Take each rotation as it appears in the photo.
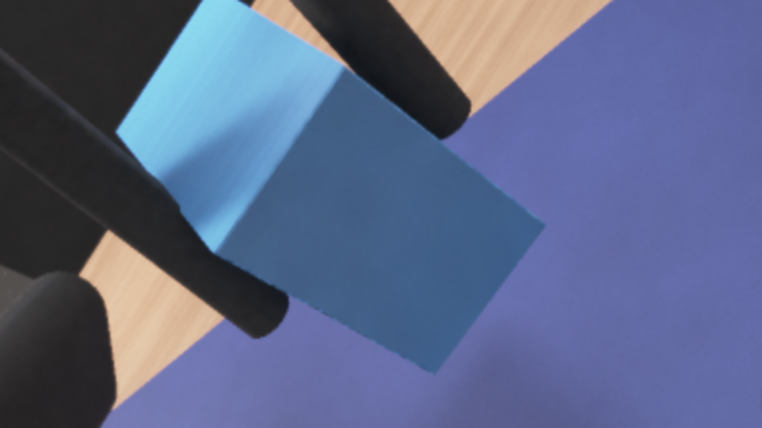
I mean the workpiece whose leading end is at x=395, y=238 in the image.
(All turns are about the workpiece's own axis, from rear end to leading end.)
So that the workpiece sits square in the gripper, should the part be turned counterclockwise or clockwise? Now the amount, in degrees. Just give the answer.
Clockwise, 9°

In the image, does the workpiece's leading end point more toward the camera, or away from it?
Toward

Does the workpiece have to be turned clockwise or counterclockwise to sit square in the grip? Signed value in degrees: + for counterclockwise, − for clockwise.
-9
